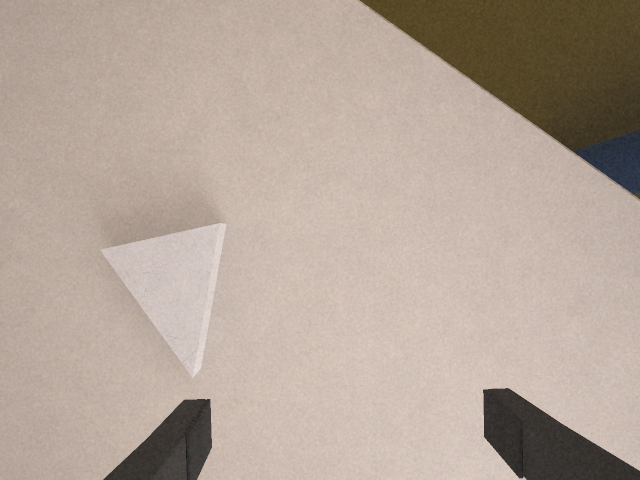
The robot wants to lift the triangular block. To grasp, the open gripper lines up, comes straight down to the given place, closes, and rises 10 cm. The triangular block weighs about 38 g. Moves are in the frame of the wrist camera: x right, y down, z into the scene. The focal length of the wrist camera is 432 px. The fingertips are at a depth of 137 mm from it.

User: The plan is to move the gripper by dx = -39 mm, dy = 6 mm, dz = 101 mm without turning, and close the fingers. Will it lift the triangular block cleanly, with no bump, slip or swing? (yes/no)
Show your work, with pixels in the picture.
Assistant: Open fingertips: [186, 356] and [343, 350]
Their height above the table: 7 mm
Way in: a finger hits the triangular block at [181, 361].
Answer: no

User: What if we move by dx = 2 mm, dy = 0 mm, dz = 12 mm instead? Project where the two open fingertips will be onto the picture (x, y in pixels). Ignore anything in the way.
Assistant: [227, 408] and [476, 399]
